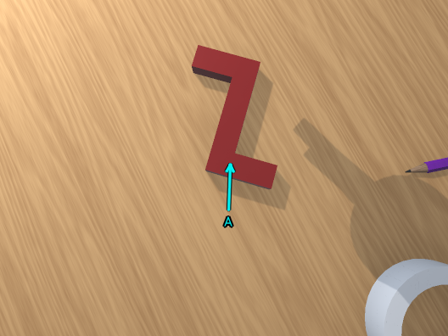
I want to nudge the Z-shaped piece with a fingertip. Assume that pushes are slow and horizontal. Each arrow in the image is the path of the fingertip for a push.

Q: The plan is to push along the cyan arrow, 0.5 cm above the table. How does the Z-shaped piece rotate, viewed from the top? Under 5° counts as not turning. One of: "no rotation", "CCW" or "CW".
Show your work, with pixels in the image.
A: The push goes from (228, 209) to (230, 164).
In the image, it goes mostly up.
The center of mass is at (233, 116).
The push's line passes through the center of mass.
Pushing up, through the center of mass, slides it with almost no turn.
Answer: no rotation
